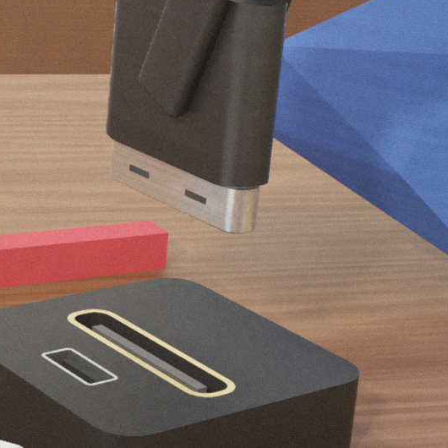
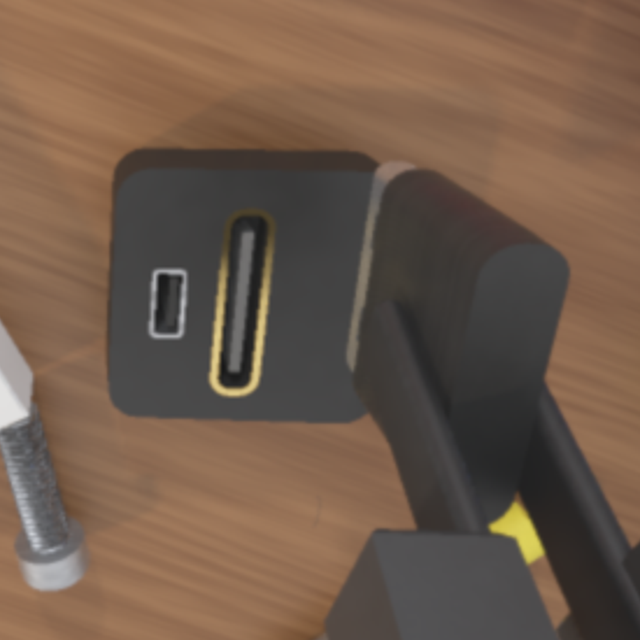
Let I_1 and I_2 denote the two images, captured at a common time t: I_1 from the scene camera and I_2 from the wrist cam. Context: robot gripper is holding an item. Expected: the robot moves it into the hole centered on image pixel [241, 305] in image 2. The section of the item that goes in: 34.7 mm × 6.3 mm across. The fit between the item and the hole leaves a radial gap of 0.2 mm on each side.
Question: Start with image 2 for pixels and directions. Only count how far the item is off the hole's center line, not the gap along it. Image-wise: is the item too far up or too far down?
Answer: Too far up

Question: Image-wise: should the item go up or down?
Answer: Down

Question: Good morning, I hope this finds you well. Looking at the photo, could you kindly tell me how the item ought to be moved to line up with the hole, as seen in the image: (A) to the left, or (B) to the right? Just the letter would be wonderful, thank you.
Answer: A
